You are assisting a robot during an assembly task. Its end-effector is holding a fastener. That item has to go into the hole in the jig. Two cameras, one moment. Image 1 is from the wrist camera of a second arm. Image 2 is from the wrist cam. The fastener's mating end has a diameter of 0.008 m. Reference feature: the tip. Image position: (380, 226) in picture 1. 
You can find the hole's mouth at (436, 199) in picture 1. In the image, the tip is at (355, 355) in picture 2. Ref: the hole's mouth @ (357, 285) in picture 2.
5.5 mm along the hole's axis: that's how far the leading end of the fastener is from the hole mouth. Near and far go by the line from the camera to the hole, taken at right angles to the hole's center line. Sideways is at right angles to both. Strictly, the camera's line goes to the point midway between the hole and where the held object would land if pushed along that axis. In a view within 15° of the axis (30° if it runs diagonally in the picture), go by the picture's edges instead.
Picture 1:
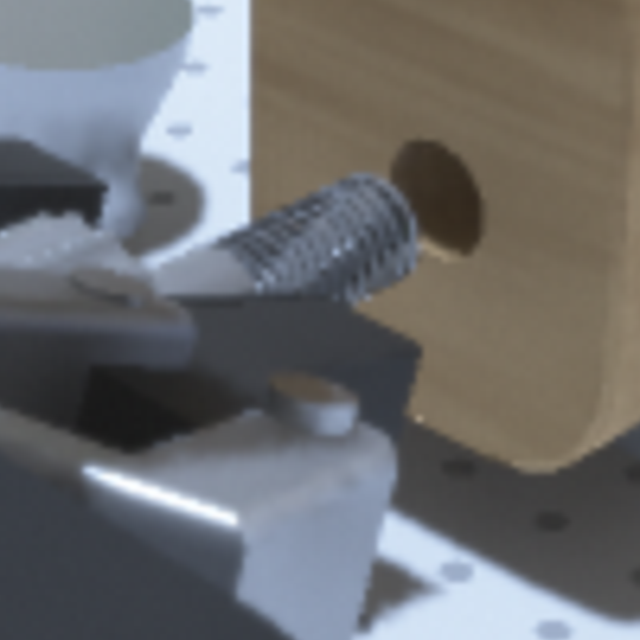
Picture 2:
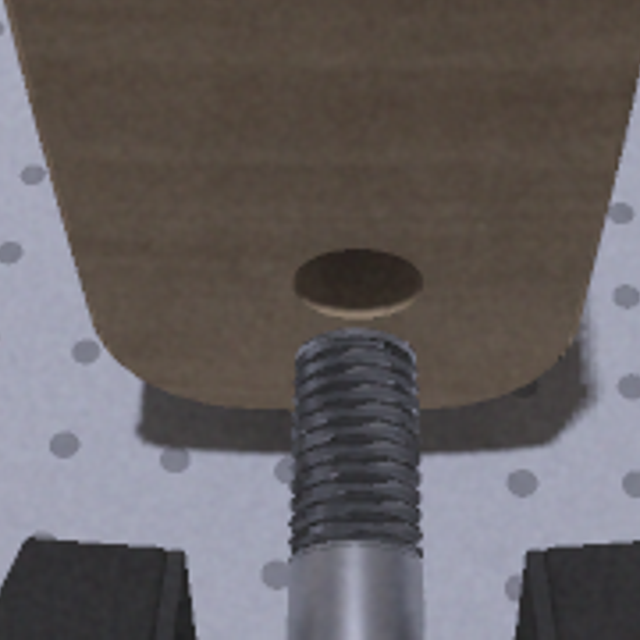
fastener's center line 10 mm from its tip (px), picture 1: (274, 277)
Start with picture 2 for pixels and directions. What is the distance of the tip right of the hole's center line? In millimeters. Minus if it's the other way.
-0.1
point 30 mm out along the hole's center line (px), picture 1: (110, 356)
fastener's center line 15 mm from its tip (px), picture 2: (355, 570)
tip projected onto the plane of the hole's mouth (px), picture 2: (355, 285)
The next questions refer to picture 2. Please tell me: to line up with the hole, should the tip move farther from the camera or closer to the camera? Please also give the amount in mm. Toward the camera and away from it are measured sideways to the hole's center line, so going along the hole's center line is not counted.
closer, 0.1 mm
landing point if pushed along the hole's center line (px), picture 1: (435, 199)
